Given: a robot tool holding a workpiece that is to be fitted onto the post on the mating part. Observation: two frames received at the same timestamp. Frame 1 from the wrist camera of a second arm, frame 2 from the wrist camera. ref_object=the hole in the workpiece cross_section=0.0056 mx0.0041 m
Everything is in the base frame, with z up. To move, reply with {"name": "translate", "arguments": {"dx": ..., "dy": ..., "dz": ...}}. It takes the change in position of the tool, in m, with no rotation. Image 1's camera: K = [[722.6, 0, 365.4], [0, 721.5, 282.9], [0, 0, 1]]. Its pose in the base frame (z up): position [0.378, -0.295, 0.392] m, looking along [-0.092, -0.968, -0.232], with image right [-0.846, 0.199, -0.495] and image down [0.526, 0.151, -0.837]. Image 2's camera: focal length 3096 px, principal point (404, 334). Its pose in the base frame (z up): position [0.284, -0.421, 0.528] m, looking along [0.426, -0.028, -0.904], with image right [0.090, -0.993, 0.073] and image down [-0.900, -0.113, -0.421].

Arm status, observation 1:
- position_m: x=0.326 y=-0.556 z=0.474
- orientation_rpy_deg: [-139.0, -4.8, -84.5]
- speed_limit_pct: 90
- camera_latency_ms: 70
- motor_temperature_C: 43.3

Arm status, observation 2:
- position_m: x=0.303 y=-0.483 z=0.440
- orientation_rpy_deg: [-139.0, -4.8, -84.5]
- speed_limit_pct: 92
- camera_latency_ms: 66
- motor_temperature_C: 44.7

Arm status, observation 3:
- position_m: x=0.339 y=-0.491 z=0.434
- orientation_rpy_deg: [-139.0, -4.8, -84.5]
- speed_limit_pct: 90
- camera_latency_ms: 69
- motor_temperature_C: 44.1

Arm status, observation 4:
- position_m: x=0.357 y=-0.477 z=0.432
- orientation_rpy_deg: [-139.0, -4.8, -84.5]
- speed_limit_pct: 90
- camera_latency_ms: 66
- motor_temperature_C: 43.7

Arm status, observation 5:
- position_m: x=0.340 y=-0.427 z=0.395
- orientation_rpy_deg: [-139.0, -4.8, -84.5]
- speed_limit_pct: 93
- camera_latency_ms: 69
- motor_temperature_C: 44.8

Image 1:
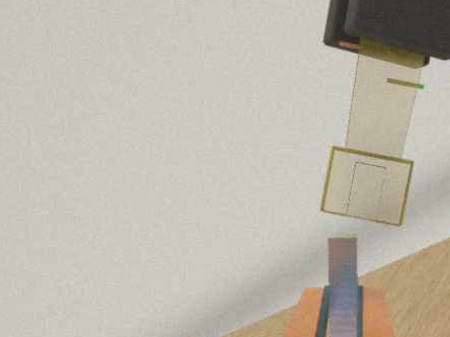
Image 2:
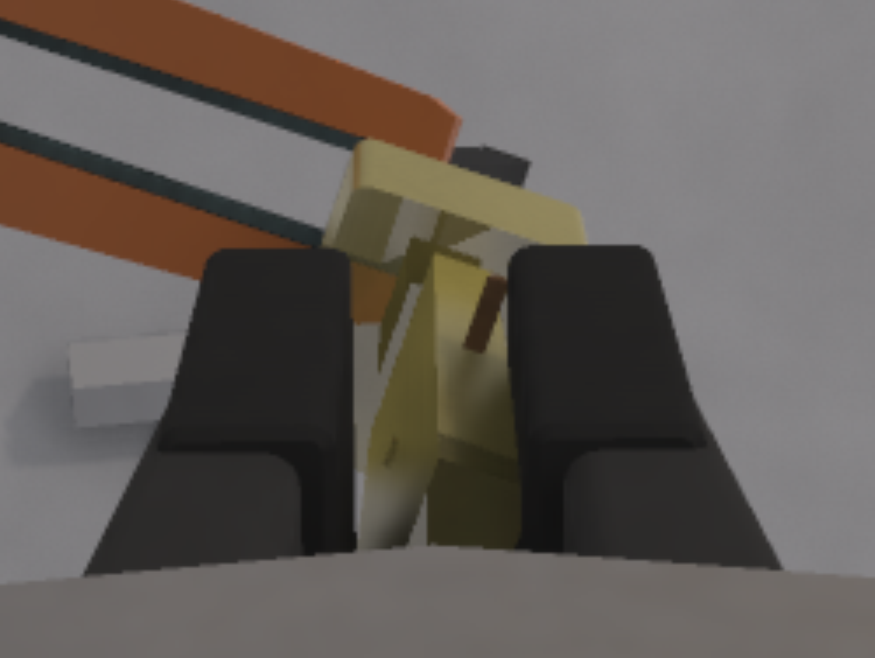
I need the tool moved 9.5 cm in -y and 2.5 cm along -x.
{"name": "translate", "arguments": {"dx": -0.025, "dy": -0.095, "dz": 0.000}}
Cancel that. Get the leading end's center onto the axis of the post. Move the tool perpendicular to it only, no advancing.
{"name": "translate", "arguments": {"dx": 0.004, "dy": 0.004, "dz": 0.002}}
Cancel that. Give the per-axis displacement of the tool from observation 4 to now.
x=-0.017 y=0.050 z=-0.037
